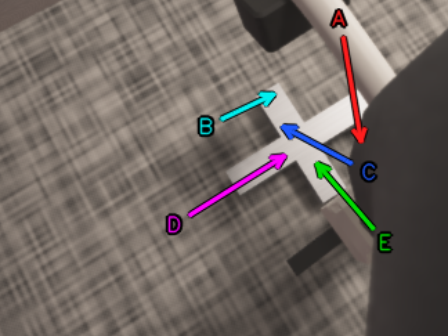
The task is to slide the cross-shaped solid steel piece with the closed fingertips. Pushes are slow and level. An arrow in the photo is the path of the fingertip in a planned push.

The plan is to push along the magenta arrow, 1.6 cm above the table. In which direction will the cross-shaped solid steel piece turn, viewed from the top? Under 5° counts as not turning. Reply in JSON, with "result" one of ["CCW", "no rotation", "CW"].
{"result": "no rotation"}
